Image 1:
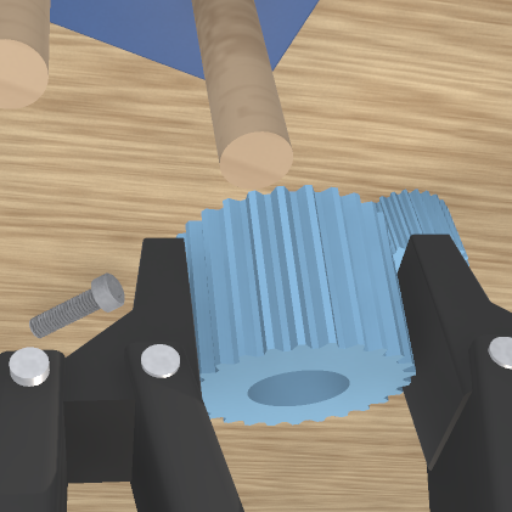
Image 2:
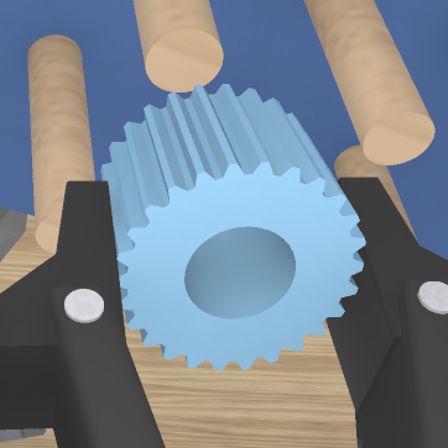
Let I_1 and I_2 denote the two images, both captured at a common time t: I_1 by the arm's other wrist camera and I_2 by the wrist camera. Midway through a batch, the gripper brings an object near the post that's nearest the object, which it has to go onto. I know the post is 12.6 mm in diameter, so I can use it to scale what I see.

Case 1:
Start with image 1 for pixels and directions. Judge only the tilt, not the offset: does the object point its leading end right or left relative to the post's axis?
Right
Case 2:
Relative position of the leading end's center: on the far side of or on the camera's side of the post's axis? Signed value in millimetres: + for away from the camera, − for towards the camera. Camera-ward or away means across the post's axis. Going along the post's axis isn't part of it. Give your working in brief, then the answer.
Image 1: leading end at (279, 243), post at (256, 161)
Image 2: leading end at (206, 184), post at (184, 61)
Let g be the gap along the axis, d the offset away from image 1's camera, and s the offset to the right in image 1
s ≈ 0.7 mm
In image 1 it looks 12.7 mm out along the axis: 0.66 g + 0.76 d = 12.7
In image 2 it looks 18.1 mm out along the axis: 0.62 g - 0.78 d - 0.01 s = 18.1
Solving: g = 24.0 mm, d = -4.1 mm
=> -4.1
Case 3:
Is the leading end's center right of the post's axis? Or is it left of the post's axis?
Right
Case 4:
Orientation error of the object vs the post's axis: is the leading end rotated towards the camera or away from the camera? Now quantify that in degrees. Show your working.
If it were straight, the object would be seen about 46° from end-on
It's seen about 61° from end-on
Its tail end leans 61 - 46 = 15° away from the camera, so its leading end points towards the camera
=> 15° towards
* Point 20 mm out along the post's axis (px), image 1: (274, 243)
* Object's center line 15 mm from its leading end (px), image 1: (291, 335)
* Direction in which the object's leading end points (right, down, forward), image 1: [-0.06, -0.90, 0.44]
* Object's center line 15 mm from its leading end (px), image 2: (227, 239)
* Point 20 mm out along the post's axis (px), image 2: (203, 145)
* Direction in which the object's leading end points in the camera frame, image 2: [-0.07, -0.54, 0.84]
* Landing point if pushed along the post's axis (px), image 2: (183, 81)
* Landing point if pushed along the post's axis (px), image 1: (256, 142)
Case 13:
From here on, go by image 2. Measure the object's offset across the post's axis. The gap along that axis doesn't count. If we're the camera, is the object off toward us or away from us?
away from us
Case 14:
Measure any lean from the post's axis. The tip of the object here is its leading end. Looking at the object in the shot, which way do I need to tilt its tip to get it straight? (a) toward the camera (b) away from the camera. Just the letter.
a
